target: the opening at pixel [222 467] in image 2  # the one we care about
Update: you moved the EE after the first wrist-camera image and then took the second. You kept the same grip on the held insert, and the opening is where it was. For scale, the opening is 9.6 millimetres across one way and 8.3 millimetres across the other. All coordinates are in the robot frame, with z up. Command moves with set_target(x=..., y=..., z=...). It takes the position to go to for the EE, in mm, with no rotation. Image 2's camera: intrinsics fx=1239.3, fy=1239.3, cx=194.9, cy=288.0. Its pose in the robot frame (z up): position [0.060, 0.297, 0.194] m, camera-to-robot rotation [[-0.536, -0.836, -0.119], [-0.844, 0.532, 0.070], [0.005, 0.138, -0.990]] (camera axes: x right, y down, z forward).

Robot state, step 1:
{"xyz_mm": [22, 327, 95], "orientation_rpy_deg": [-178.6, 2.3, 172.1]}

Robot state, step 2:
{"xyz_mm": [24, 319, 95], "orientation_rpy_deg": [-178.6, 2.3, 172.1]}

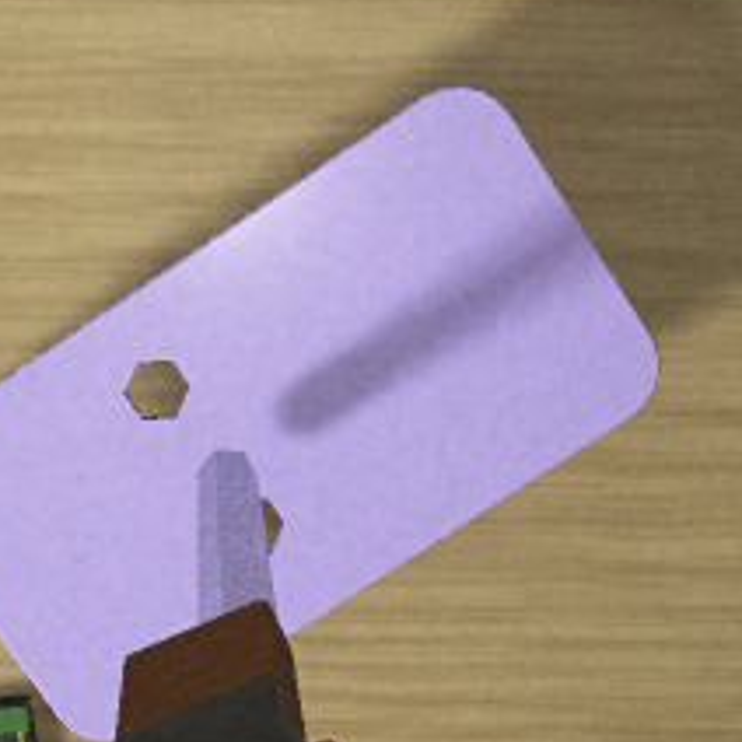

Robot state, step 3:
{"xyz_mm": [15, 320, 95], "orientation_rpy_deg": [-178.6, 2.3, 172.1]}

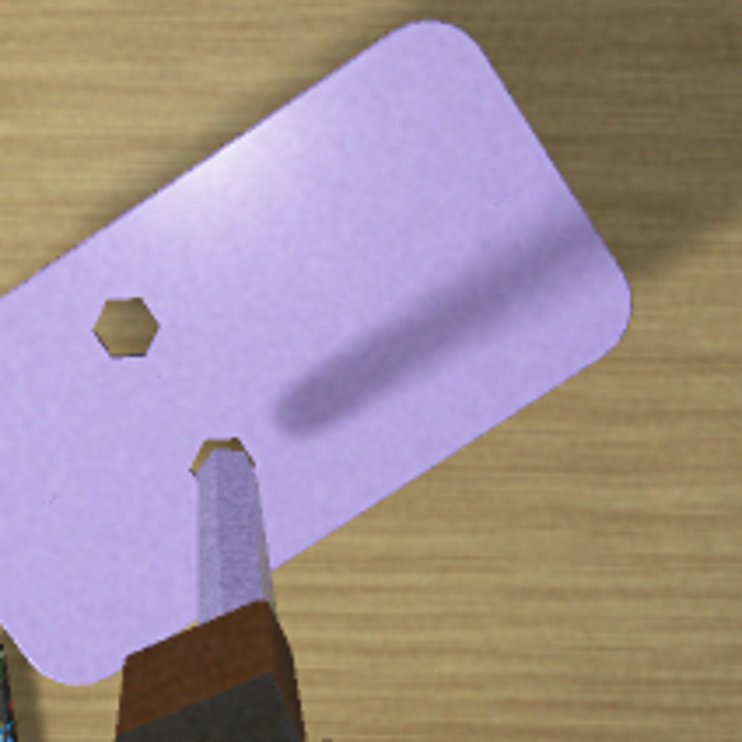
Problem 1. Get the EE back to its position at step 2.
set_target(x=24, y=319, z=95)
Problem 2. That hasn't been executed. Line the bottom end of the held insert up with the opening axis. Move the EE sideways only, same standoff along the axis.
set_target(x=14, y=321, z=95)
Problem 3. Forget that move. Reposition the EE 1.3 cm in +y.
set_target(x=15, y=333, z=95)
